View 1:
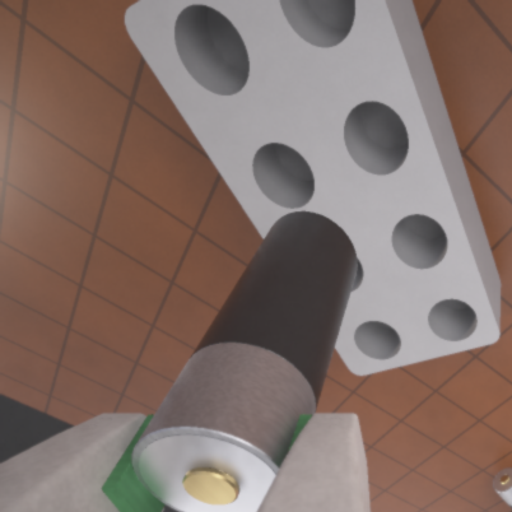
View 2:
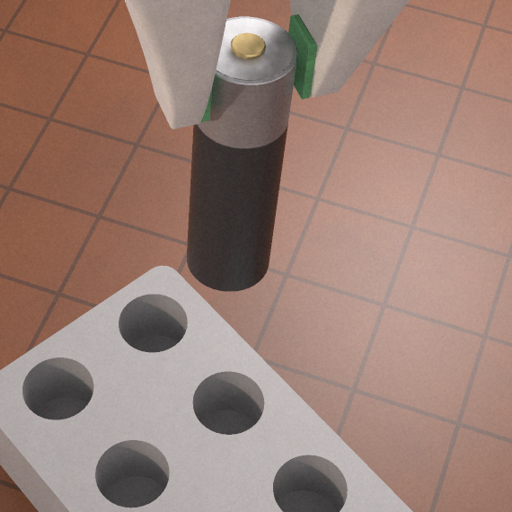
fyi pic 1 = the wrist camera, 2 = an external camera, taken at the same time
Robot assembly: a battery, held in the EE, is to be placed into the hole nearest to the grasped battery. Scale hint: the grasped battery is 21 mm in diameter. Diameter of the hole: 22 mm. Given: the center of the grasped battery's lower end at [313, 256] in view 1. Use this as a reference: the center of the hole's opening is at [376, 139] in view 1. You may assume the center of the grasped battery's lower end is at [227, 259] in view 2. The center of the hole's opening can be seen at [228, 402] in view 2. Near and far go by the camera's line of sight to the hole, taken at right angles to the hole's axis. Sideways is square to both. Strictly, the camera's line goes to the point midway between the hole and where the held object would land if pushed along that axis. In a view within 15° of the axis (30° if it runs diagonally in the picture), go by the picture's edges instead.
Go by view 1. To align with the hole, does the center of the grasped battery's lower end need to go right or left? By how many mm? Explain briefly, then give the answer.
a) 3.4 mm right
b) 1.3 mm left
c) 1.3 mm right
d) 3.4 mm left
Tip at [313, 256], hole at [376, 139]
Gap along the axis ≈ 77.6 mm
Pushed straight in, it lands at [371, 140]
Its miss has a component of 4.4 px left
Scale that way ≈ 3.3 px/mm
Offset = 4.4 / 3.3 = 1.3 mm
Final answer: c

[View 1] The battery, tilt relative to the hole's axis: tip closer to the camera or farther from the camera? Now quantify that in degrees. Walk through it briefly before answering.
If it were straight, the battery would be seen about 34° from end-on
It's seen about 29° from end-on
Its rear end leans 34 - 29 = 5° closer to the camera, so its tip points farther from the camera
Final answer: 5° farther

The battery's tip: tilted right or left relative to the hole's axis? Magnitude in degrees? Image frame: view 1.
1° left

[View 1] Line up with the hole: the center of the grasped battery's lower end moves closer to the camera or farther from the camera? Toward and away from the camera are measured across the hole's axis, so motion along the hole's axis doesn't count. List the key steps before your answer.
View 1: tip at [313, 256], hole at [376, 139]
View 2: tip at [227, 259], hole at [228, 402]
Let g be the gap along the axis, d the offset away from view 1's camera, and s the offset to the right in view 1
s ≈ -1.3 mm
In view 1 it looks 28.7 mm out along the axis: 0.36 g + 0.93 d + 0.01 s = 28.7
In view 2 it looks 36.1 mm out along the axis: 0.47 g - 0.86 d - 0.19 s = 36.1
Solving: g = 77.7 mm, d = 0.8 mm
Final answer: closer
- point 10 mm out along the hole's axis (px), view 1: [371, 150]
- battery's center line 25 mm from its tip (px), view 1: [288, 312]
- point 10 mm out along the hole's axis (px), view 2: [229, 386]
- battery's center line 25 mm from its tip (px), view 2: [234, 193]
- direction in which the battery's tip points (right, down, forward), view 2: [-0.05, 0.59, 0.81]
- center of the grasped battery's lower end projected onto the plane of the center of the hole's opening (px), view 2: [223, 404]
